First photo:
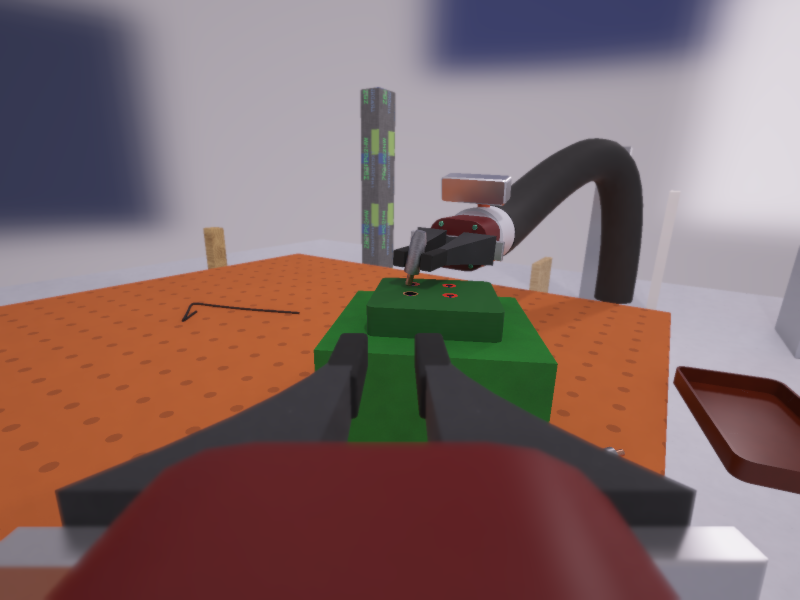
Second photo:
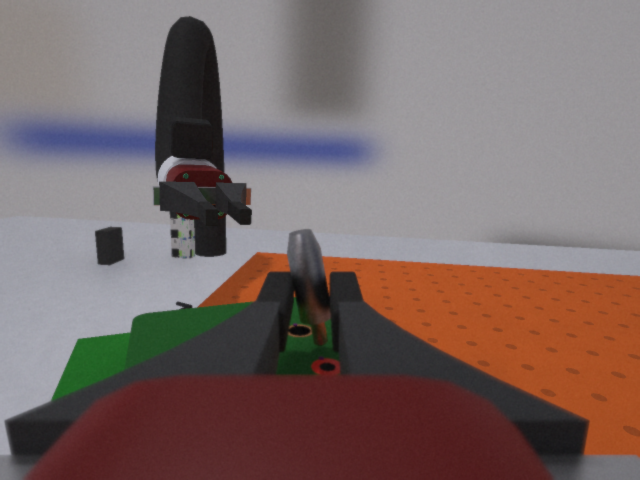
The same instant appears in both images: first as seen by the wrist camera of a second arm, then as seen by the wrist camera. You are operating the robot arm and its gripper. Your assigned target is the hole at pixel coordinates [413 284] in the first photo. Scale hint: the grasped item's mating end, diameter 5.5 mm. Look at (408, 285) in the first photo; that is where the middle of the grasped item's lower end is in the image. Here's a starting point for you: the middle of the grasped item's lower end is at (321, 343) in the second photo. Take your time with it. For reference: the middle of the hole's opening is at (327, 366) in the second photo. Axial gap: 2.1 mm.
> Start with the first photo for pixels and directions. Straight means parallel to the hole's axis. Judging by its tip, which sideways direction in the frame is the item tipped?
Left
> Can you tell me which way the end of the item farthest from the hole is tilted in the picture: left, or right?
Right
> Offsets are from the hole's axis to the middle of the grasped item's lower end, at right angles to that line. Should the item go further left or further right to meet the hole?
right
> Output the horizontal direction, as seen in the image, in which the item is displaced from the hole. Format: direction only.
left
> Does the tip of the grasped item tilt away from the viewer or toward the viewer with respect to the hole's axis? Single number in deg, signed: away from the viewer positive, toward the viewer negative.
5
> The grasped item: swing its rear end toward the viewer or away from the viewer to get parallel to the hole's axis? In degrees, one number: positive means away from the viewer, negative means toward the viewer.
5
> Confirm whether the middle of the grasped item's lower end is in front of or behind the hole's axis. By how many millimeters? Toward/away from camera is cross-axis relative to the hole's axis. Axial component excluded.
In front, 12.7 mm
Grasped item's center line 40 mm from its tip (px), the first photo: (419, 236)
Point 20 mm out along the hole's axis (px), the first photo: (413, 260)
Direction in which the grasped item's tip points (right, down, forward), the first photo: [-0.21, 0.91, 0.36]
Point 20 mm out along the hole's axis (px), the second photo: (329, 313)
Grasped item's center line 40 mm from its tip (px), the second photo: (302, 242)
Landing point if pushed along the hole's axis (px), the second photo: (321, 348)
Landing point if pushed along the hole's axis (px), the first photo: (408, 287)
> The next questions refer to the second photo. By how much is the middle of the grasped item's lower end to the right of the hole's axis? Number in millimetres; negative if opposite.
-2.6
